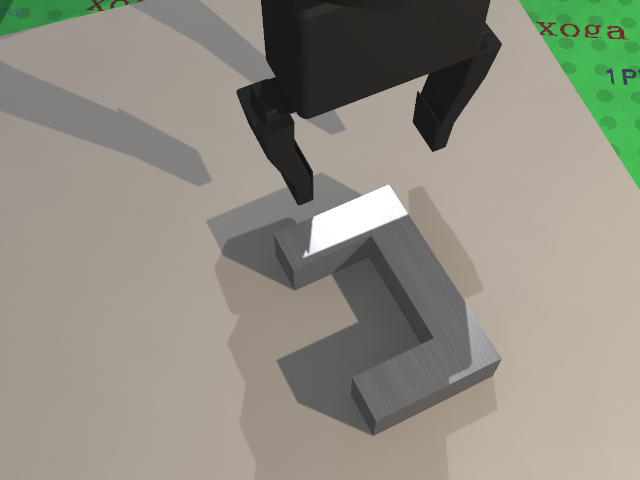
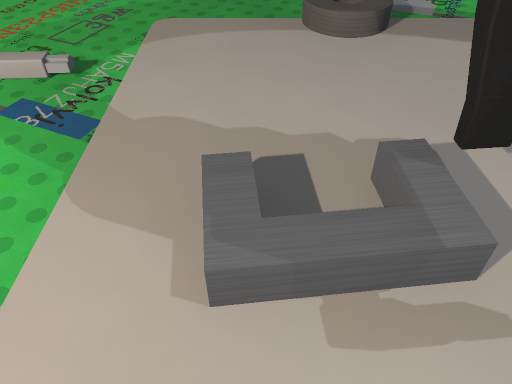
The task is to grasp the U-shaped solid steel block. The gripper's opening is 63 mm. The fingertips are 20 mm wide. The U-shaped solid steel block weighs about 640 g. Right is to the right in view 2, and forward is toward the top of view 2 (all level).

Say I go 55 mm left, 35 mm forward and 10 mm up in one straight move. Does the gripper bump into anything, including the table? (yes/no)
no
